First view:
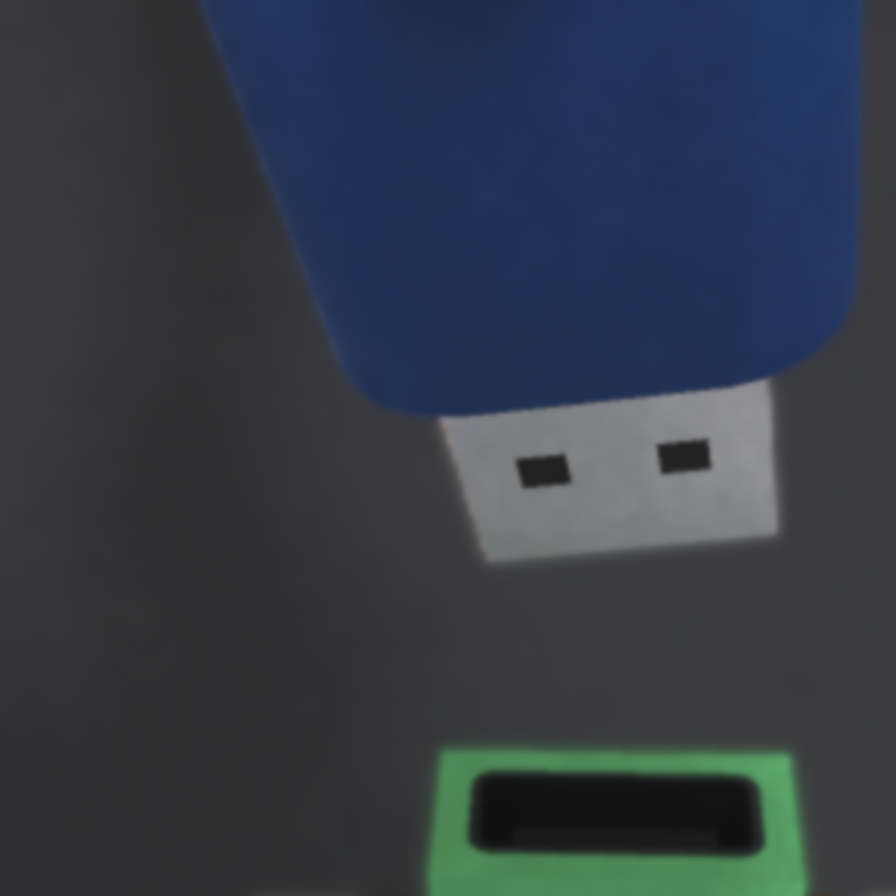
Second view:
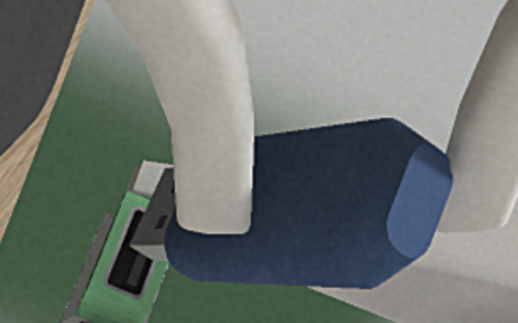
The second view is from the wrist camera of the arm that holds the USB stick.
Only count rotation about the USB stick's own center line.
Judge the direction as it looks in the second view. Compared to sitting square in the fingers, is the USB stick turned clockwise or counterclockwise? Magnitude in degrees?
28° clockwise
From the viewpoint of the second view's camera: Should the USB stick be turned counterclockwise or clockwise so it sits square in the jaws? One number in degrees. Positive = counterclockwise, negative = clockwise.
28
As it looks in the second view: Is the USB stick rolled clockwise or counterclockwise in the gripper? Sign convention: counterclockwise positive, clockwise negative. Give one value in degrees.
-28
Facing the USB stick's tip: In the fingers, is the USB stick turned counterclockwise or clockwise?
Counterclockwise
